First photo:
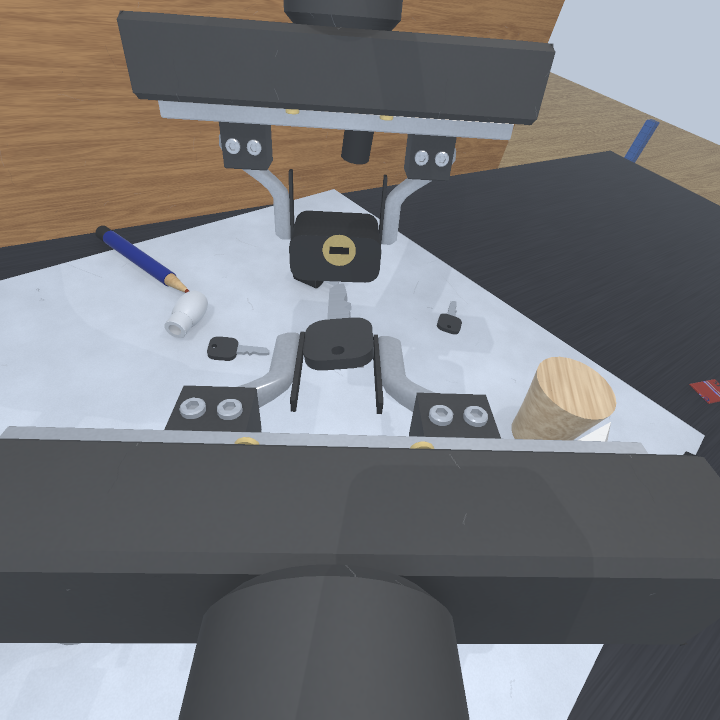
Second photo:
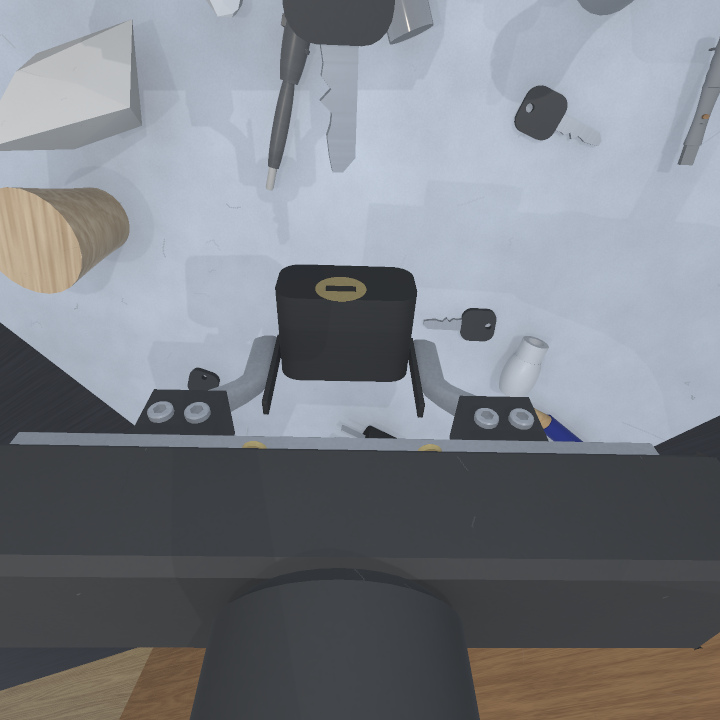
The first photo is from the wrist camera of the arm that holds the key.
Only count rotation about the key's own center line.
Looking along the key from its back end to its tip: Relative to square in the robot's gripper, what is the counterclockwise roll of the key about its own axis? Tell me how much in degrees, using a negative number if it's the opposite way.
8
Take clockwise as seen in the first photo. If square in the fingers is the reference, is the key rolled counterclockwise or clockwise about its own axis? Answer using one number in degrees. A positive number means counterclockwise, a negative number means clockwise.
8
